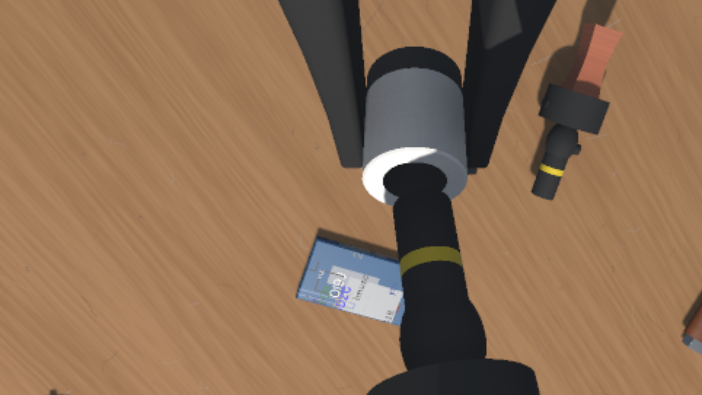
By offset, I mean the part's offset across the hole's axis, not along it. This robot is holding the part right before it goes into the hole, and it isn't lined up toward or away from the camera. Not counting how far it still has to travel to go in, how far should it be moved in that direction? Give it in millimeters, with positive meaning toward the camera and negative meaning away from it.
+3 mm

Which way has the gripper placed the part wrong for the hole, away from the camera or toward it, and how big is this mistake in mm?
Away from the camera, 3 mm.

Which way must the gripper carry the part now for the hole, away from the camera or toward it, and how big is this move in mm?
Toward the camera, 3 mm.

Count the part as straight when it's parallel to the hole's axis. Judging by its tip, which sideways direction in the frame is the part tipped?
Left

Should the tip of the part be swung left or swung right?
It should be swung right.

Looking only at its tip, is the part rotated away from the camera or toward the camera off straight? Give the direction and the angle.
Toward the camera, 2°

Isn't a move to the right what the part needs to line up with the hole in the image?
No

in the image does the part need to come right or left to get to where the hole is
left

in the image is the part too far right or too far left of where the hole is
too far right
